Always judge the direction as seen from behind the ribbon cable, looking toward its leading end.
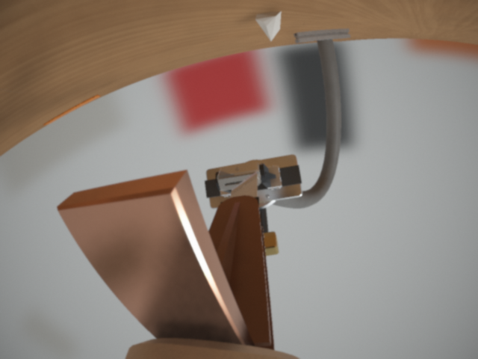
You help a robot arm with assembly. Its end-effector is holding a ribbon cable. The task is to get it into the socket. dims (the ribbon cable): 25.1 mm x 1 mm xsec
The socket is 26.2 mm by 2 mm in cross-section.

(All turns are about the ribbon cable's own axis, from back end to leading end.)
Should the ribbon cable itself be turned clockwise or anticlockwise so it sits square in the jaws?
Clockwise
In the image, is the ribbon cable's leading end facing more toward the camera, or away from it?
Away
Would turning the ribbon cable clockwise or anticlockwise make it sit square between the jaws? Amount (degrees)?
Clockwise, 27.6°
